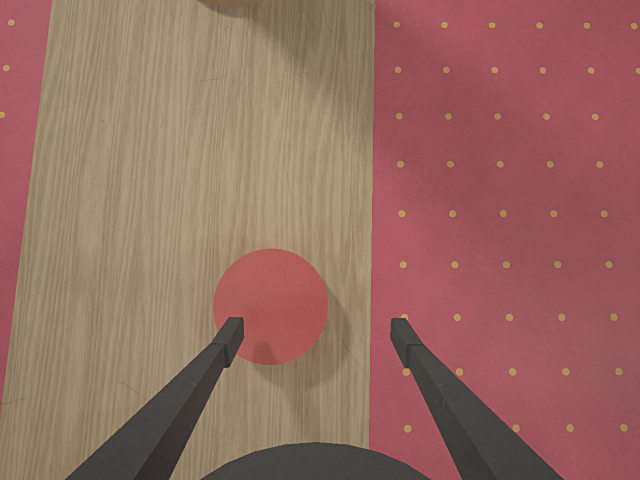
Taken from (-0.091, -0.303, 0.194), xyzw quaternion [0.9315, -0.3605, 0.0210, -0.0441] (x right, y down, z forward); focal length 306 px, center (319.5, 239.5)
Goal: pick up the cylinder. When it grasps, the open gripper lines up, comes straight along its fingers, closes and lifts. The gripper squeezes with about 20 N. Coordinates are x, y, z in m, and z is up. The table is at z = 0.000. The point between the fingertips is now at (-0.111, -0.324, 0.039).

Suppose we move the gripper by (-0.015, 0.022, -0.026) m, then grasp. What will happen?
It's held firmly, and lifts cleanly.

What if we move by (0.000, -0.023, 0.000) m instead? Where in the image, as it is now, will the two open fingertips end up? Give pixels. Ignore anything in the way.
(275, 364) and (423, 364)
